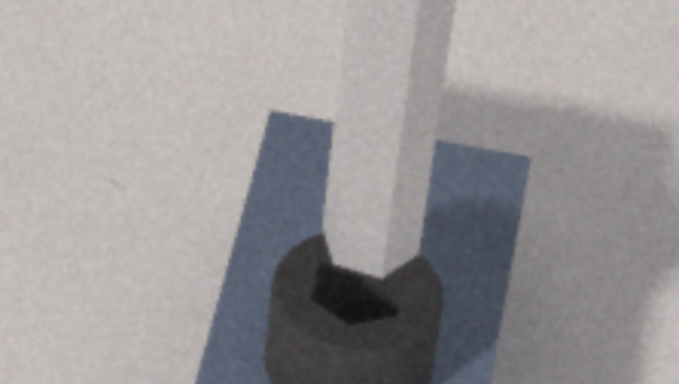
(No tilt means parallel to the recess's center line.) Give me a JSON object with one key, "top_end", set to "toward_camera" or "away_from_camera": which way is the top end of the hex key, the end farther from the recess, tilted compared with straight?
{"top_end": "toward_camera"}
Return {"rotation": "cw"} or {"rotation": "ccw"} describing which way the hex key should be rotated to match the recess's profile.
{"rotation": "cw"}
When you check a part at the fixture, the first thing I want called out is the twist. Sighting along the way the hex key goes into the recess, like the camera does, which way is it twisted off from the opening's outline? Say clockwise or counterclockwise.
counterclockwise
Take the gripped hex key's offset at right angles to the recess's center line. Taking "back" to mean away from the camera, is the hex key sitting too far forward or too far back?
too far forward
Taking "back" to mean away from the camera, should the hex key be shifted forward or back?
back
